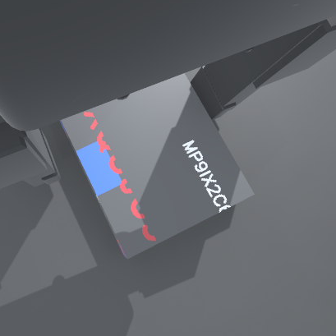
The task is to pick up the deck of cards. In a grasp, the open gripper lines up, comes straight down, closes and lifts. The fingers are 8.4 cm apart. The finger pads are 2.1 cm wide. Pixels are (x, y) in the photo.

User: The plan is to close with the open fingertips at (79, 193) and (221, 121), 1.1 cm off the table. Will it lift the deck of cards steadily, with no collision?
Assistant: Yes.
